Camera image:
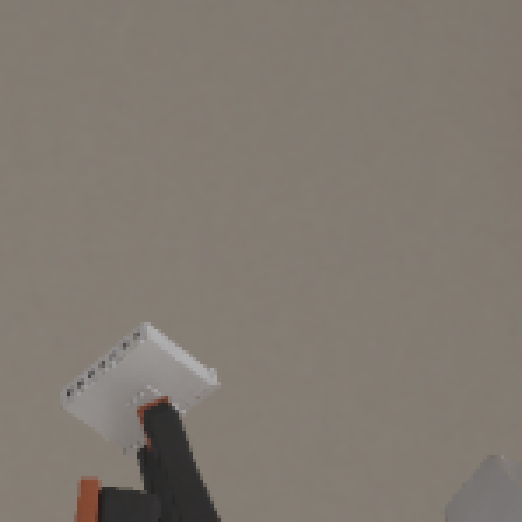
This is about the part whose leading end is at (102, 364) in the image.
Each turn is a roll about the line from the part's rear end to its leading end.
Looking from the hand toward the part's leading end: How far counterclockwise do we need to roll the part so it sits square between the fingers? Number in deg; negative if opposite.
-17.0

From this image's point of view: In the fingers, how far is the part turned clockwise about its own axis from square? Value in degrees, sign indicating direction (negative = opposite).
+17.0

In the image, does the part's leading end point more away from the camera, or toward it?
toward
